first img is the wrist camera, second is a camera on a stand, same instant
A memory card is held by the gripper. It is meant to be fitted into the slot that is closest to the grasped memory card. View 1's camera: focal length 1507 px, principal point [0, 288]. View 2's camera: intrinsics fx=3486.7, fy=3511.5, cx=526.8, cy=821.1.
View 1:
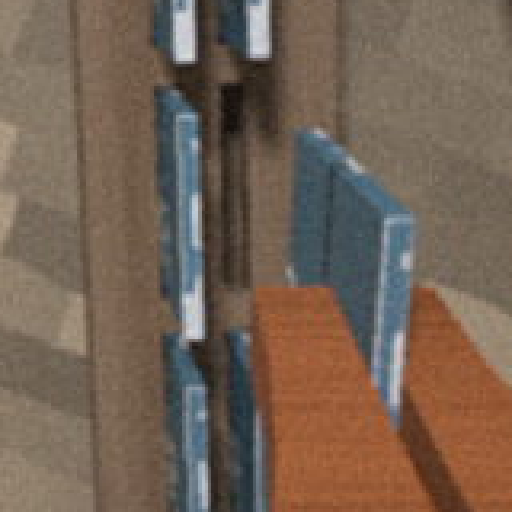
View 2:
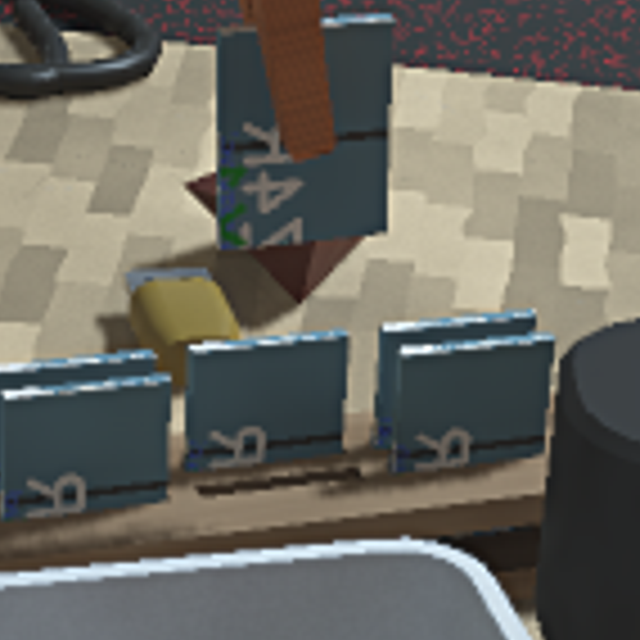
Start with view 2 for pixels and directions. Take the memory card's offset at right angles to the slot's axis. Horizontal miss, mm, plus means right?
1.2 mm
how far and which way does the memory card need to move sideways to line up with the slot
1.2 mm left
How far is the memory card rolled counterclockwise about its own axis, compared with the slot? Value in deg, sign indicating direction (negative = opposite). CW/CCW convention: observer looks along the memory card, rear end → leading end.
-4
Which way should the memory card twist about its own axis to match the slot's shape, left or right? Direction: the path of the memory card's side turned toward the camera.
right
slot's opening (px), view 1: [234, 190]
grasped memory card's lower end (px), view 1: [298, 258]
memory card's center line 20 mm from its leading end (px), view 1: [348, 328]
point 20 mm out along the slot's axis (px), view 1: [263, 227]
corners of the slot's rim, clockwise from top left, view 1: [218, 82], [246, 81], [250, 293], [223, 294]
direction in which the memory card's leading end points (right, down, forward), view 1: [-0.01, -0.29, 0.96]
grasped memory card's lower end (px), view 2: [301, 239]
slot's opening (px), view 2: [279, 482]
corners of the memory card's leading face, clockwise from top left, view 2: [216, 244], [382, 227], [386, 234], [220, 251]
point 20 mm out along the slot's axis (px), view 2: [286, 359]
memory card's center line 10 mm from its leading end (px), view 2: [303, 173]
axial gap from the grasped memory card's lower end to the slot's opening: 38.5 mm
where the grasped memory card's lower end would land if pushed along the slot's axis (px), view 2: [288, 481]
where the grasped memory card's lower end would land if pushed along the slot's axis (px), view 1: [235, 179]
